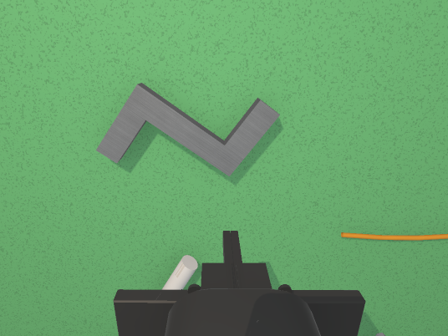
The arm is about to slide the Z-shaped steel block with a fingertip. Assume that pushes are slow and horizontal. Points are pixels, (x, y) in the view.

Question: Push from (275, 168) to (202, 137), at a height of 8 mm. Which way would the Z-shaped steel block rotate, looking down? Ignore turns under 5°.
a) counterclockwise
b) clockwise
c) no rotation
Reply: c
